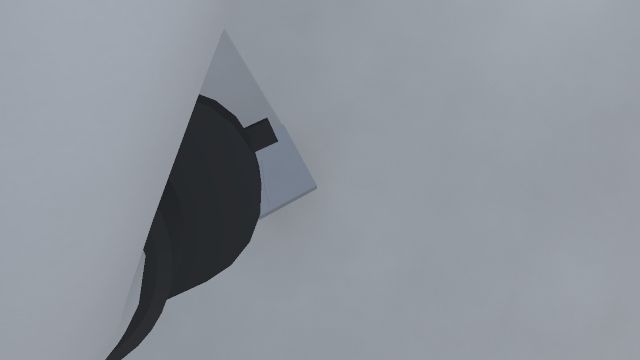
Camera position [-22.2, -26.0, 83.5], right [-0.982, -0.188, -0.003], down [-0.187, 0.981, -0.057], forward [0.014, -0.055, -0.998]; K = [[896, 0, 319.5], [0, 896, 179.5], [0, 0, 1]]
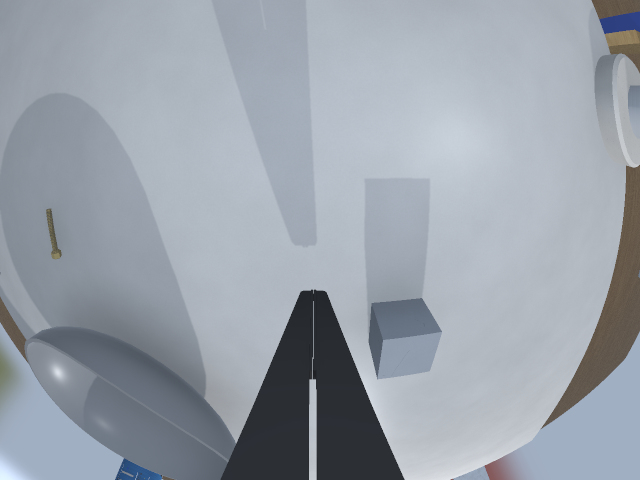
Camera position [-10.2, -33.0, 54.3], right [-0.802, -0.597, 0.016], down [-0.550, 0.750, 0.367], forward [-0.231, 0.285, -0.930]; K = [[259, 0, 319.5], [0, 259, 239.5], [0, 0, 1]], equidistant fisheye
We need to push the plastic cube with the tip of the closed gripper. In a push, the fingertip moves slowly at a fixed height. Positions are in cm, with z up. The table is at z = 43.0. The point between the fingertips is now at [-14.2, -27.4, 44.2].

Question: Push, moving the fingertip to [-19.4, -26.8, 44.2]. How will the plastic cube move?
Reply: It slides, and turns counterclockwise by about 25° (seen from above).

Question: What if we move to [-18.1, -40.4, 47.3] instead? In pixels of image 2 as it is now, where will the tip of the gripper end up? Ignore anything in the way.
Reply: [580, 146]

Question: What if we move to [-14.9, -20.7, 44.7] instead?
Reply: [256, 379]

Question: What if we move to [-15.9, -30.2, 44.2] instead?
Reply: [381, 272]
